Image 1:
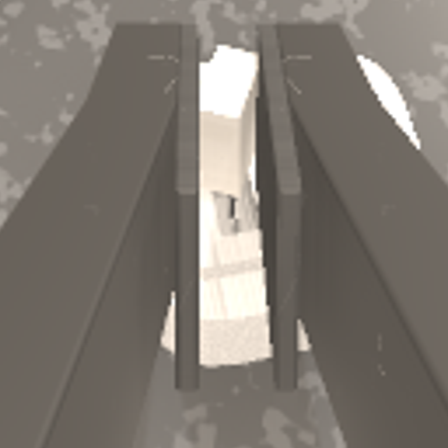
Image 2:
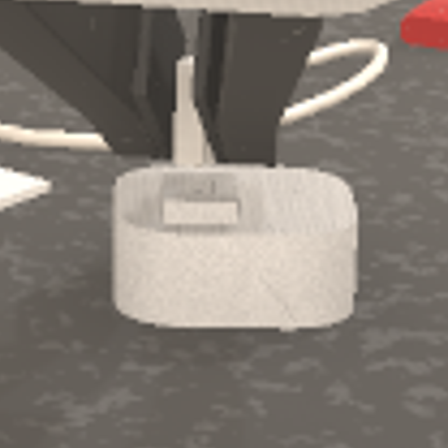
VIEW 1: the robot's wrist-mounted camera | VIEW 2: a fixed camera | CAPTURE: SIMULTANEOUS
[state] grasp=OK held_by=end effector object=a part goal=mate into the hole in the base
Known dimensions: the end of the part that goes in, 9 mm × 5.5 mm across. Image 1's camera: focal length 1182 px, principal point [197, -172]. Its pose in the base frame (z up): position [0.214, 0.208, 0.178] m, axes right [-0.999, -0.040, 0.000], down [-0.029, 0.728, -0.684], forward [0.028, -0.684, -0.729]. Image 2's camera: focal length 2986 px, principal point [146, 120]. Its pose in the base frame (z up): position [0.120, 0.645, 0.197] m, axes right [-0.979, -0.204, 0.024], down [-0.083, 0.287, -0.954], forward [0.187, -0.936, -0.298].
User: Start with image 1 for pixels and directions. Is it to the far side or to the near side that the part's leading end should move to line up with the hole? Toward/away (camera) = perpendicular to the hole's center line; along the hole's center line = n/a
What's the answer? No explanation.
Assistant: Near side
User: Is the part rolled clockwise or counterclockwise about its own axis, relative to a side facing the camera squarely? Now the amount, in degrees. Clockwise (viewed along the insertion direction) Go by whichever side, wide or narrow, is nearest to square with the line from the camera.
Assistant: 18° clockwise
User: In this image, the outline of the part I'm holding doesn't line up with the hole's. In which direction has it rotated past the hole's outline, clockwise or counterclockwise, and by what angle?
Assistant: Clockwise, 29°.
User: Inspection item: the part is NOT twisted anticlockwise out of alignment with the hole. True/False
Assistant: True
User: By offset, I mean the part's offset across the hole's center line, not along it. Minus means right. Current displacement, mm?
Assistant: 1 mm
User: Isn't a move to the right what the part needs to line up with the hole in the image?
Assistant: Yes
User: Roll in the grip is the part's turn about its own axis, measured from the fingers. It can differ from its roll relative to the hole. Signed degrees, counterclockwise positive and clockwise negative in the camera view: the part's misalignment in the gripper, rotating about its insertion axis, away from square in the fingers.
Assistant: -18°
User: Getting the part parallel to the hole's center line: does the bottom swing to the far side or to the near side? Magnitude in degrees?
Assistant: 7° to the far side
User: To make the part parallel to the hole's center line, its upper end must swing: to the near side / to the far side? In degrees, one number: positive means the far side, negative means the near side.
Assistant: -7
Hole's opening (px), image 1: [235, 201]
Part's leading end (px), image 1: [229, 166]
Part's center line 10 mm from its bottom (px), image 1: [229, 123]
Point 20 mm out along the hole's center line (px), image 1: [238, 130]
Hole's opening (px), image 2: [199, 186]
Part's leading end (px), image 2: [198, 162]
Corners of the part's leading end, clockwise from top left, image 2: [174, 165], [196, 157], [223, 160], [201, 168]
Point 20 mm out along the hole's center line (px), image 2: [202, 82]
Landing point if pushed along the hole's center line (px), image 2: [198, 180]
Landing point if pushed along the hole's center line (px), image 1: [229, 178]
